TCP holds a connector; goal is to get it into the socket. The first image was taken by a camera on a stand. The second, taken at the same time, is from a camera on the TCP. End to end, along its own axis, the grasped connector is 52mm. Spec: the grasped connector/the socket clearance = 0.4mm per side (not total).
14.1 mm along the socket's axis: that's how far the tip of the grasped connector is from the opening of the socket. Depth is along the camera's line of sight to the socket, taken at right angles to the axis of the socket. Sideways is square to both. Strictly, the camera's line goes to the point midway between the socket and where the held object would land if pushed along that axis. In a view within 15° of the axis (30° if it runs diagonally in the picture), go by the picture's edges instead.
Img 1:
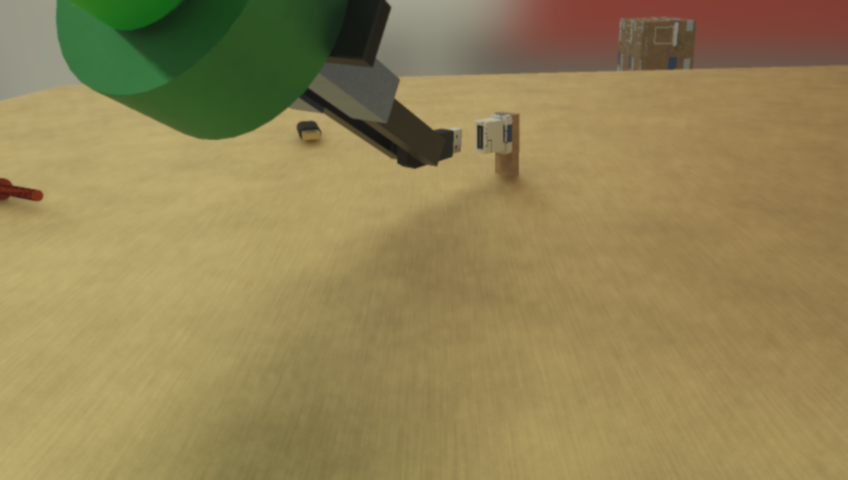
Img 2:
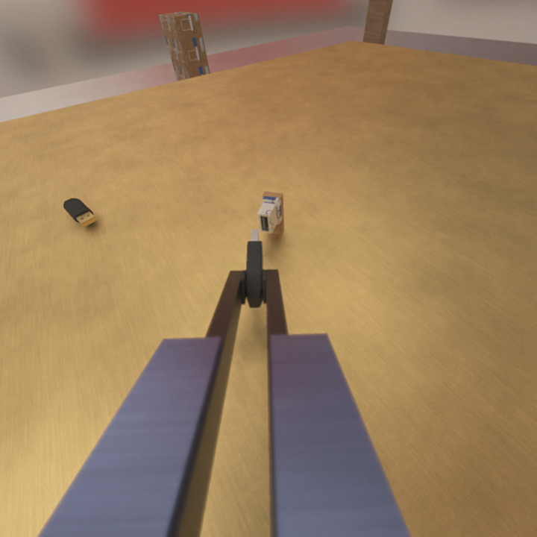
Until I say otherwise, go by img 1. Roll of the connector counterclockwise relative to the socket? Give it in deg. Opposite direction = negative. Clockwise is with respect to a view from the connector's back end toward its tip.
-3

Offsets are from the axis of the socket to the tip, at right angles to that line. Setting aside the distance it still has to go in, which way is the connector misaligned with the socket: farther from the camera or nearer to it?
Farther

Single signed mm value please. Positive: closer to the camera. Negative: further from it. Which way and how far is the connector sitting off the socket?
-1

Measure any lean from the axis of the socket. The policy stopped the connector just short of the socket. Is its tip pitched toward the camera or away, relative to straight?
Its tip is pitched away from the camera.

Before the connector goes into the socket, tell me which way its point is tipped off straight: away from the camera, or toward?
Away

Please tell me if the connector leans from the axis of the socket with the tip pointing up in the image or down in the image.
Up

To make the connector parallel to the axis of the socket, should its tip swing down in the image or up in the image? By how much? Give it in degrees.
Down, 3°
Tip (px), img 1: (458, 139)
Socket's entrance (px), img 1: (480, 137)
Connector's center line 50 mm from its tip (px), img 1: (405, 154)
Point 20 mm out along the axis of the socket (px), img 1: (451, 142)
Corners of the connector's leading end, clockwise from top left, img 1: (454, 127), (462, 128), (461, 151), (453, 150)
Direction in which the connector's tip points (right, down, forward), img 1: [0.53, -0.25, 0.81]
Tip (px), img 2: (255, 236)
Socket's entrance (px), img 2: (264, 223)
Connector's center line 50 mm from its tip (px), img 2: (254, 299)
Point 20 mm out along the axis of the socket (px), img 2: (254, 243)
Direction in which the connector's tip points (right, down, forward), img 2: [-0.03, -0.73, 0.69]
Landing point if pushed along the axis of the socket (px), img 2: (262, 222)
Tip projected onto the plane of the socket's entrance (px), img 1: (478, 135)

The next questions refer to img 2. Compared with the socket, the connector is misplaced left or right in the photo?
Left

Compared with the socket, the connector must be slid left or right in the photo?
Right
